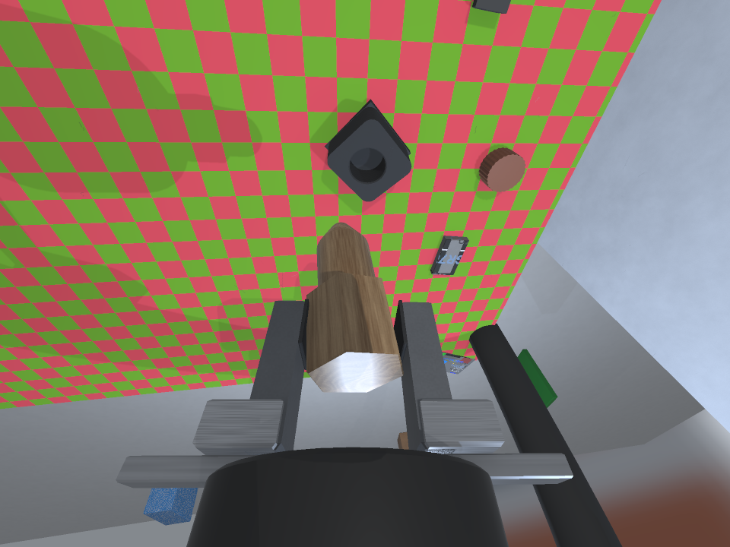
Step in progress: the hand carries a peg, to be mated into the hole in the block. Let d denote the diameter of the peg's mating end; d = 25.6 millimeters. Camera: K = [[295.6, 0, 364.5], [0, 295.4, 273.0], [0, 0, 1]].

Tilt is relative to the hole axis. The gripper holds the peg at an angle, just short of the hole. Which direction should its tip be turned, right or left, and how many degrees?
Right, 5 degrees

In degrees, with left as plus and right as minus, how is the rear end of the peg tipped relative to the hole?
-5°

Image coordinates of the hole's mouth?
(367, 166)

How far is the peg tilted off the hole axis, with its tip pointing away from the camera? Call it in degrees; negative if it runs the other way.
-1

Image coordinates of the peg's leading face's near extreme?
(339, 222)

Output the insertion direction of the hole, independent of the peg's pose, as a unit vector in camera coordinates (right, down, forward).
[-0.04, -0.72, 0.70]

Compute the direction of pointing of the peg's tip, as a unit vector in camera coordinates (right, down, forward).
[-0.13, -0.73, 0.67]

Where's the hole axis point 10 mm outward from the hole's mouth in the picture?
(368, 173)

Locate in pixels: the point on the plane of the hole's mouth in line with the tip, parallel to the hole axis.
(342, 162)

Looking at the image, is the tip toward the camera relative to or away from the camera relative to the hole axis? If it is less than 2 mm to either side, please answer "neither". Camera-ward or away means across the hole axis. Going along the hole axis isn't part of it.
toward

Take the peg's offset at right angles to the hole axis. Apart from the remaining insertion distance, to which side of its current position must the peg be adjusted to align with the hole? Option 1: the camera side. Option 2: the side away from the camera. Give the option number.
2
